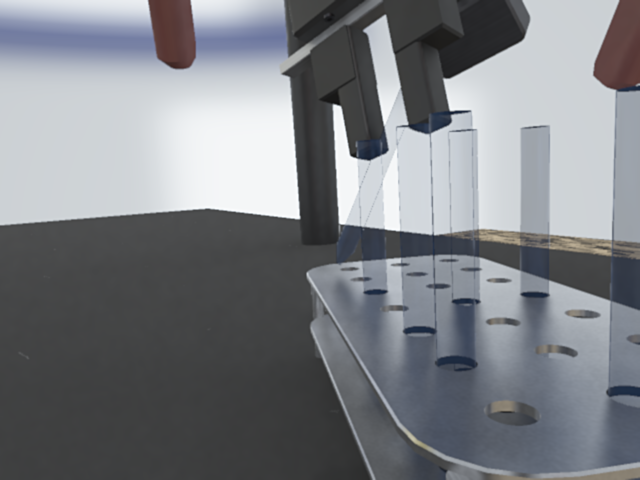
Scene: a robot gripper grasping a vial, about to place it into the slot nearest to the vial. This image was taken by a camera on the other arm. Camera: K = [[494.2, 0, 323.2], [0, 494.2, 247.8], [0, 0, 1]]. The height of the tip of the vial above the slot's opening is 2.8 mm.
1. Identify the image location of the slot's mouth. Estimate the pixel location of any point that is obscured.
(349, 269)
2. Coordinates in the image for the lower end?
(338, 264)
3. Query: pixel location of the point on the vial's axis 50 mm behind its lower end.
(383, 155)
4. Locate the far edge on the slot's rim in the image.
(349, 267)
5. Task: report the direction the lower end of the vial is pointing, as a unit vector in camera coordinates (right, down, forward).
[-0.37, 0.93, 0.05]
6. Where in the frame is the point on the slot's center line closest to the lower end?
(349, 262)
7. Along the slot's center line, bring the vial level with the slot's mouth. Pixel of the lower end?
(339, 270)
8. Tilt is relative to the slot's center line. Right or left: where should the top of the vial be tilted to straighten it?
left
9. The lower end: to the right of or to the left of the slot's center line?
Left
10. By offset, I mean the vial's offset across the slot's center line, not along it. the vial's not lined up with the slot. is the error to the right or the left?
to the left
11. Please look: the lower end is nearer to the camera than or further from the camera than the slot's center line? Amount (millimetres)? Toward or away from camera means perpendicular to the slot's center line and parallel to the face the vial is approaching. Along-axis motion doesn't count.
Can't tell exactly from this view: somewhere between 10.0 mm nearer and 0.0 mm. A closer look or another angle would help.
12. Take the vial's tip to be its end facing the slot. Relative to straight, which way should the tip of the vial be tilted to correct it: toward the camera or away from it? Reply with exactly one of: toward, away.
away
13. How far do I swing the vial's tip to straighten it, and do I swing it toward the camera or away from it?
6.2°, away from the camera
